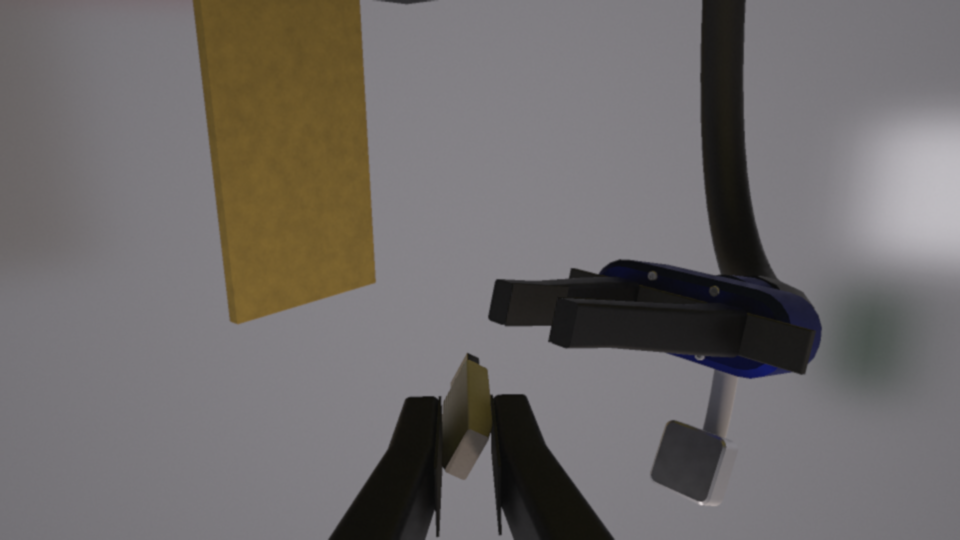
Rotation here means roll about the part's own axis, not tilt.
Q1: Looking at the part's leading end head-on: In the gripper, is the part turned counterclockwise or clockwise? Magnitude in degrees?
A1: 28° counterclockwise
